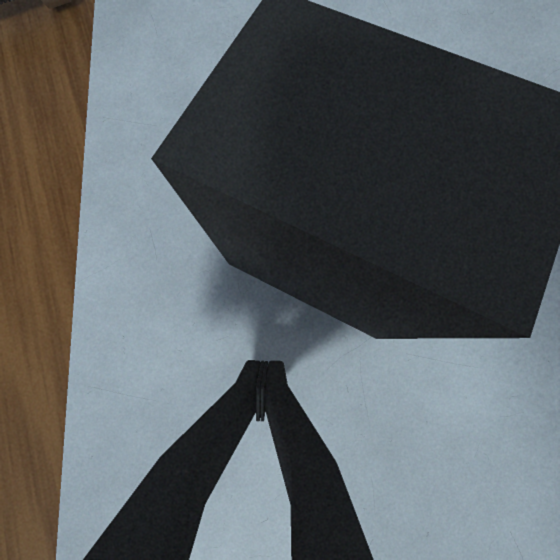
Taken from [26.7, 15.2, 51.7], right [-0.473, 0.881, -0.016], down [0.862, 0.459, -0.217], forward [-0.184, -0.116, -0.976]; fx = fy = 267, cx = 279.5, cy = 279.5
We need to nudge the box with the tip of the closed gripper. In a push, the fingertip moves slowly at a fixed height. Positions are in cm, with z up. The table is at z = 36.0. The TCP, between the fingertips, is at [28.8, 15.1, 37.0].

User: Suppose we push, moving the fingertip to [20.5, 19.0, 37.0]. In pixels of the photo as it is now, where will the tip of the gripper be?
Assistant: [396, 272]

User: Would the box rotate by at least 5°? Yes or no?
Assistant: Yes

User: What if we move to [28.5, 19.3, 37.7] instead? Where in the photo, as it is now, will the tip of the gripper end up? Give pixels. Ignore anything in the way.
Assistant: [341, 414]

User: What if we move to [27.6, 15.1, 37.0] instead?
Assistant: [275, 353]

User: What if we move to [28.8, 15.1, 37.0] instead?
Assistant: [263, 374]

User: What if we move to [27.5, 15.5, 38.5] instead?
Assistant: [282, 356]

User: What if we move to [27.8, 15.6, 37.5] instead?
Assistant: [282, 362]

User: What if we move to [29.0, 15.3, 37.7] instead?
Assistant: [266, 381]
